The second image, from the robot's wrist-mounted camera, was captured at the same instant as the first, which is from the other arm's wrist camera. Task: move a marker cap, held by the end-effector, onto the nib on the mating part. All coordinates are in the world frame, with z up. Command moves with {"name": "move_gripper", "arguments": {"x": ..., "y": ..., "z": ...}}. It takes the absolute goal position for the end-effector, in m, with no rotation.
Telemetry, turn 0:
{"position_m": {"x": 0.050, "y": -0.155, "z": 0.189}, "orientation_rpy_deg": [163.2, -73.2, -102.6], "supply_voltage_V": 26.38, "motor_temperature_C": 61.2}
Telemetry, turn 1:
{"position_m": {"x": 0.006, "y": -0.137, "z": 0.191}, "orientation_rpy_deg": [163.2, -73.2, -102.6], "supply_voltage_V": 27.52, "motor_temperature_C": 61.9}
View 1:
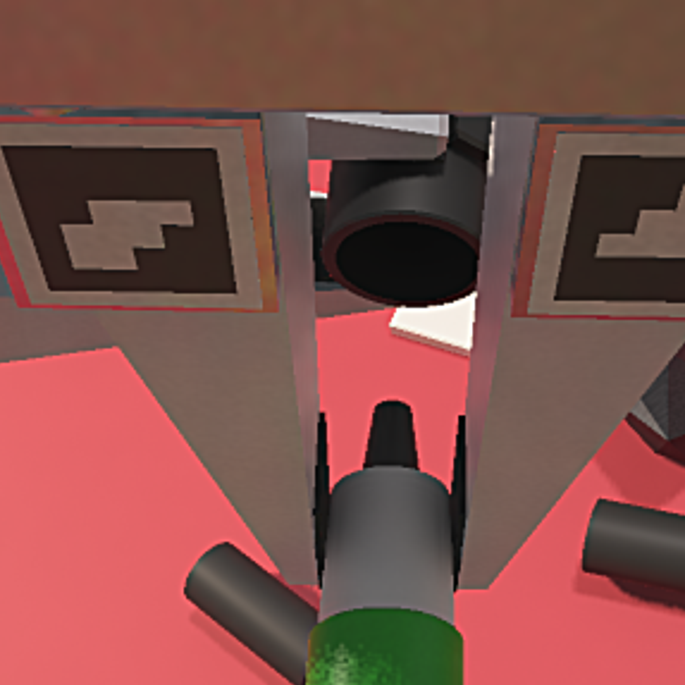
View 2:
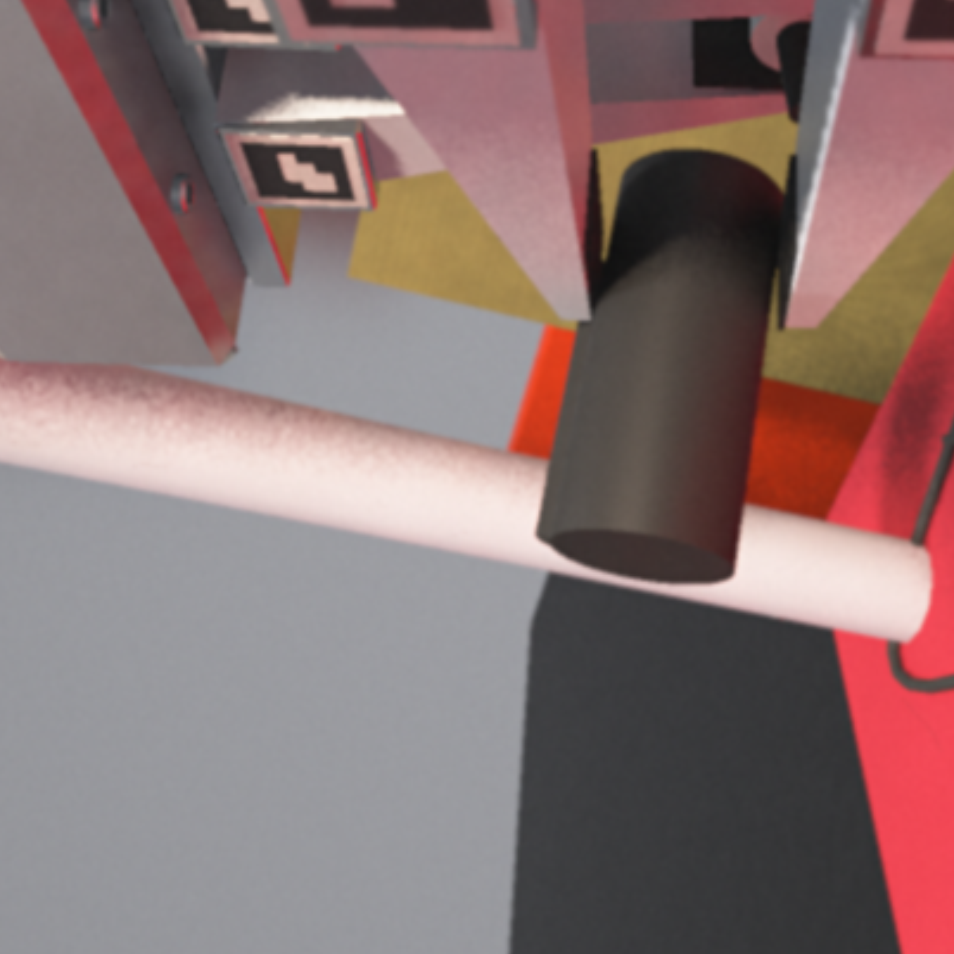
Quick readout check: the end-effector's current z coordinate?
0.191
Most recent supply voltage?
27.52 V
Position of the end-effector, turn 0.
{"x": 0.050, "y": -0.155, "z": 0.189}
